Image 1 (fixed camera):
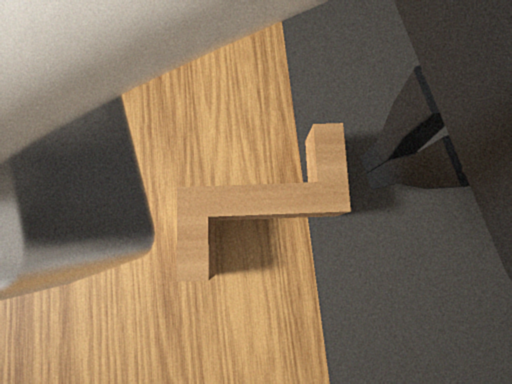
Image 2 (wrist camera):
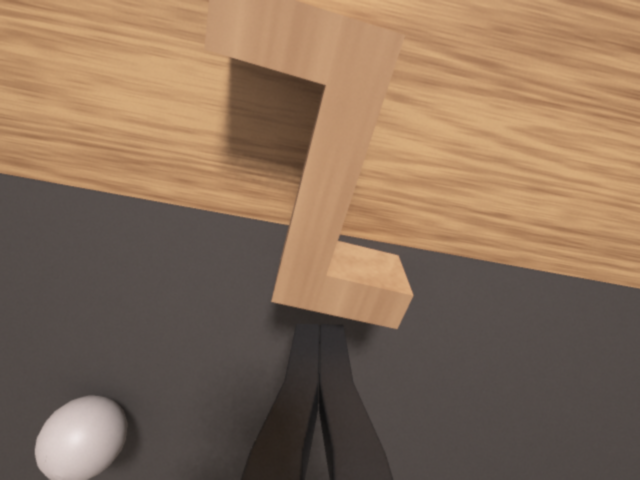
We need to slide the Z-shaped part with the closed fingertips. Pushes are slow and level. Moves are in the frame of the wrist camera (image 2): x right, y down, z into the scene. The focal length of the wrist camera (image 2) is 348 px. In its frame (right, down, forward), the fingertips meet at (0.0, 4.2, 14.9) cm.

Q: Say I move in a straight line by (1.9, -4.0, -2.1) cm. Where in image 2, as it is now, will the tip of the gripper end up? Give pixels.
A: (371, 245)

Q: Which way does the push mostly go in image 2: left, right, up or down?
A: up

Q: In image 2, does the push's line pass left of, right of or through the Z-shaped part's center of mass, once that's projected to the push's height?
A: Right of it

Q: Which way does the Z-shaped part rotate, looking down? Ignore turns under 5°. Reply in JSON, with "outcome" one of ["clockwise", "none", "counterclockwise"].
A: {"outcome": "counterclockwise"}

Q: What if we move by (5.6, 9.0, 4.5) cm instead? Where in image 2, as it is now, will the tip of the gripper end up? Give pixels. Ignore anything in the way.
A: (419, 479)

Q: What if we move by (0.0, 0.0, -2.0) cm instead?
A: (319, 354)
